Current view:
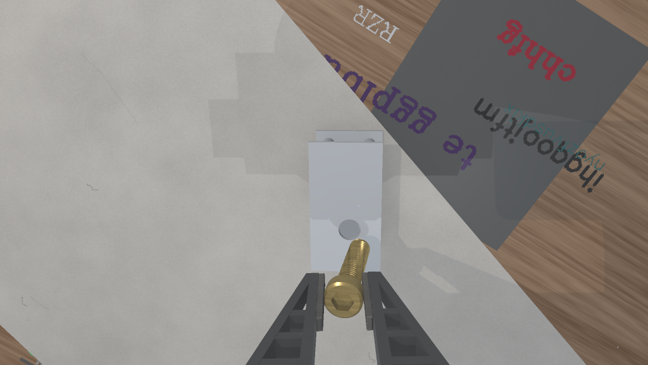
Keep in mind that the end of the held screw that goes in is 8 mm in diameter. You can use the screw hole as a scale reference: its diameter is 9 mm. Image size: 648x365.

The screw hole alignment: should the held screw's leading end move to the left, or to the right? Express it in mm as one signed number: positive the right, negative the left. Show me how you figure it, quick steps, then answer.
Tip at (359,248), screw hole at (349,229)
Gap along the axis ≈ 12.7 mm
Pushed straight in, it lands at (361,235)
Its miss has a component of 12.1 px to the right
Scale that way ≈ 2.49 px/mm
Offset = 12.1 / 2.49 = 4.9 mm
Answer: -4.9
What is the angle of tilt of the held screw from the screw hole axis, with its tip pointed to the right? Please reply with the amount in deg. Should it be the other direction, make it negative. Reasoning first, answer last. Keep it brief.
Tip at (359,248)
30 mm back along its center line: (347,285)
If it were straight, that would be at (356,285)
The difference has a component of 8.6 px to the left
At about 3.11 px/mm, that's 8.6 / 3.11 = 2.8 mm
Its tail end leans asin(2.8 / 30) = 5° that way, so its tip points to the right
Answer: +5
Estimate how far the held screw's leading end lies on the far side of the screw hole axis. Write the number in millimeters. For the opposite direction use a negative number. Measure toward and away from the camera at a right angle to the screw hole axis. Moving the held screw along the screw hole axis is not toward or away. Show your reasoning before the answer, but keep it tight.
Tip at (359,248), screw hole at (349,229)
Gap along the axis ≈ 12.7 mm
Pushed straight in, it lands at (361,235)
Its miss has a component of 4.0 px further from the camera
Scale that way ≈ 2.31 px/mm
Offset = 4.0 / 2.31 = 1.7 mm
Answer: +1.7
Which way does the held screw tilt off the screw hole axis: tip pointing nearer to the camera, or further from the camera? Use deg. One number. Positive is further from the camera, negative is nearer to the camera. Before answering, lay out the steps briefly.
If it were straight, the held screw would be seen about 24° from end-on
It's seen about 25° from end-on
Its tail end leans 25 - 24 = 1° further from the camera, so its tip points nearer to the camera
Answer: -1
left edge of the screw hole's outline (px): (338,228)
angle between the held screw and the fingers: 10°
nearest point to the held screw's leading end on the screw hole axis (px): (347,242)
